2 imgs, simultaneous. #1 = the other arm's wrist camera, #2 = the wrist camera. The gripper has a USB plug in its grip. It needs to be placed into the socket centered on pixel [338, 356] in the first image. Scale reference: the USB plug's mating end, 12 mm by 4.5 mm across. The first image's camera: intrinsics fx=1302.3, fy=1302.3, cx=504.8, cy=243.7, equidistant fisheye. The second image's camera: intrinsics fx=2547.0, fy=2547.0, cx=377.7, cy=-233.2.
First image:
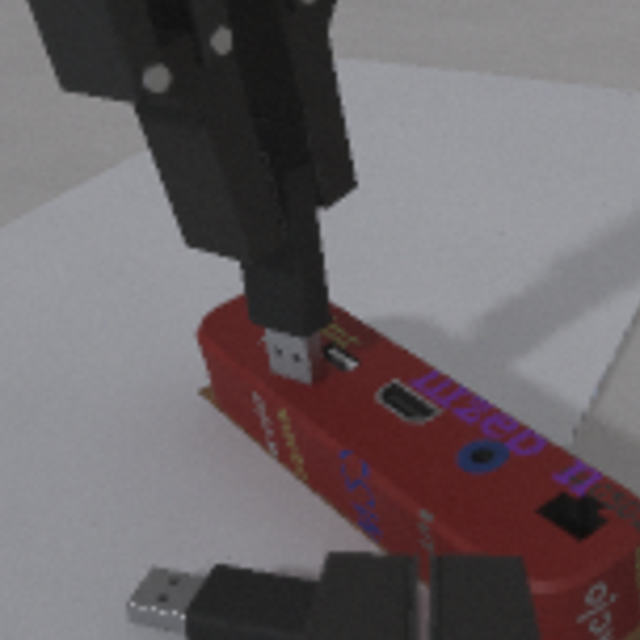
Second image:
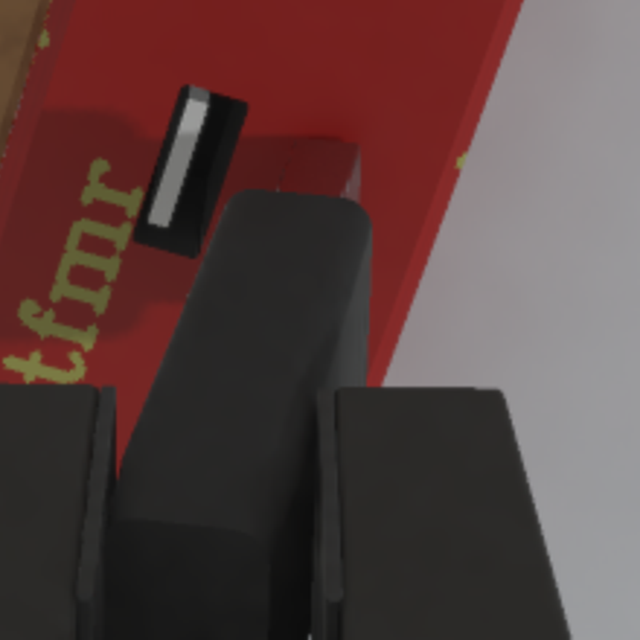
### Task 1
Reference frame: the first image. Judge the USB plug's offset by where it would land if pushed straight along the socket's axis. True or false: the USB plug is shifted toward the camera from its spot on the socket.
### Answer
True
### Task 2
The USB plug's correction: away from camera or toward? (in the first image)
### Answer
Away from the camera.
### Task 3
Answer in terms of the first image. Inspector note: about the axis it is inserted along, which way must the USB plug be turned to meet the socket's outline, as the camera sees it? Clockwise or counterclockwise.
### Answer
clockwise
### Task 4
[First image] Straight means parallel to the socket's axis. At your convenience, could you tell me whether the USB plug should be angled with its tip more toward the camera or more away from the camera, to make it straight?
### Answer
Away
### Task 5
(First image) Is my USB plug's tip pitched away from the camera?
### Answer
No.
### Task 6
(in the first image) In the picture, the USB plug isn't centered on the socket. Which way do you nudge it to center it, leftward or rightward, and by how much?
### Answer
Rightward, 9.0 mm
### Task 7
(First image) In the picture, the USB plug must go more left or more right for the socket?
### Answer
More right
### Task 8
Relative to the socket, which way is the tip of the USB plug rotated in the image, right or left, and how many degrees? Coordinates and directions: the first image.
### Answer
Left, 5.8 degrees
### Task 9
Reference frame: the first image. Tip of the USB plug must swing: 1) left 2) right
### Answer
2
